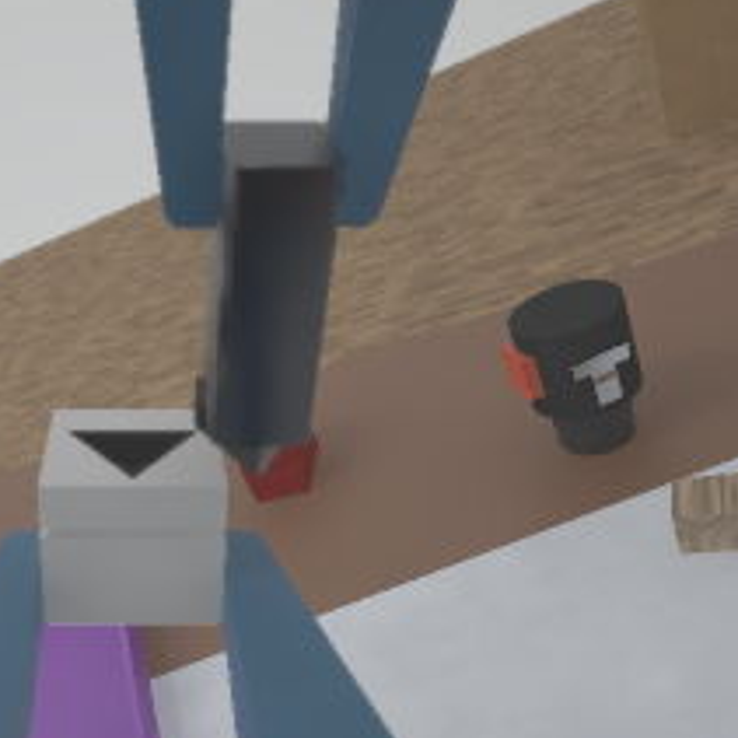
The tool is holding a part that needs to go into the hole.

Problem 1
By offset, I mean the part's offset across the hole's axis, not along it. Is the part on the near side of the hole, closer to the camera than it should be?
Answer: Yes

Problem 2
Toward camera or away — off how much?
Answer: 3.1 mm toward the camera.

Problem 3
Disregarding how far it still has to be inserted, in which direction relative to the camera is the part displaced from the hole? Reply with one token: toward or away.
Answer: toward

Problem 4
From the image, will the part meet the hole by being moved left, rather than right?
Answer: Yes

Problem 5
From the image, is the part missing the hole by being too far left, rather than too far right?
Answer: No

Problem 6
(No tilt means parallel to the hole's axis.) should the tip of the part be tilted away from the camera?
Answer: no
